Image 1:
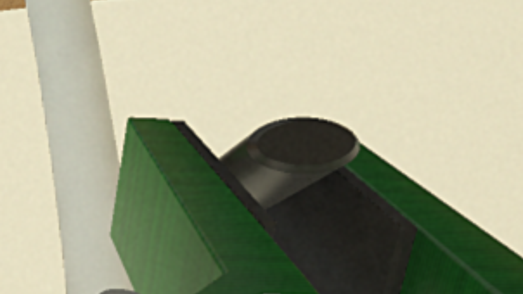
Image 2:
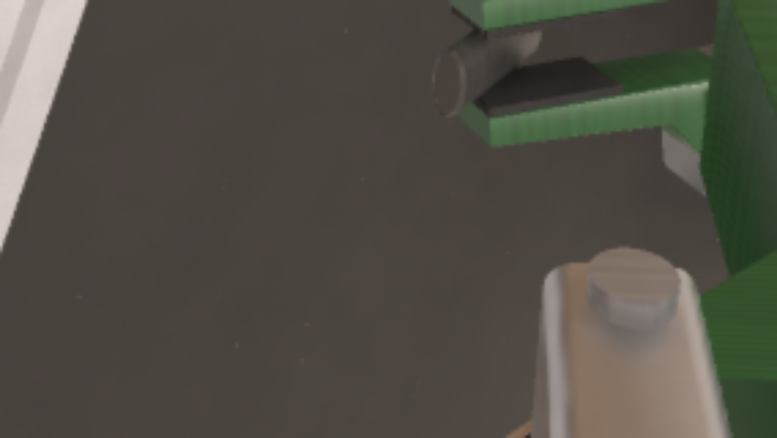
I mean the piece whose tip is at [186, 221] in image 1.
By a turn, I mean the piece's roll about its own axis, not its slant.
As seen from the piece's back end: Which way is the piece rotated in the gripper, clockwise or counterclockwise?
counterclockwise
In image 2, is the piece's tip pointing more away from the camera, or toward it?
toward
